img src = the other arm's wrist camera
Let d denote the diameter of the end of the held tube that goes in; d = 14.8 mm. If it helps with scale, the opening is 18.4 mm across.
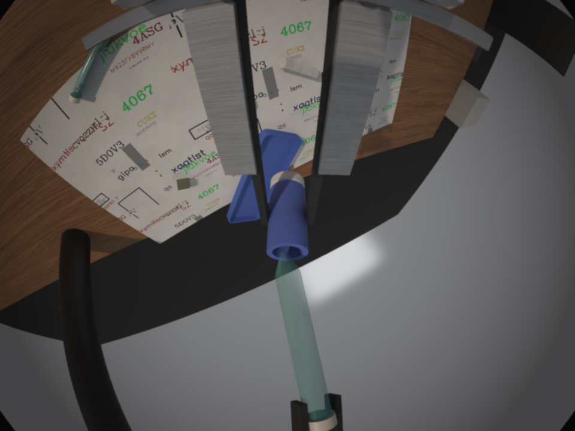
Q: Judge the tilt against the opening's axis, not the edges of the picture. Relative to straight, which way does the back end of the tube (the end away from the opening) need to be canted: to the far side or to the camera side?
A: Camera side
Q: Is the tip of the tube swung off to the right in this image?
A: No.
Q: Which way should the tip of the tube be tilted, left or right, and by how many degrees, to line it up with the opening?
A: Right, 11 degrees
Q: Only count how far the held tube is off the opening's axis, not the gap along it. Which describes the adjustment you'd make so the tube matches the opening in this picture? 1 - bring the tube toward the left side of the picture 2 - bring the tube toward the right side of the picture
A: 2
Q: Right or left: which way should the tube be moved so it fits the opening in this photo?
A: right
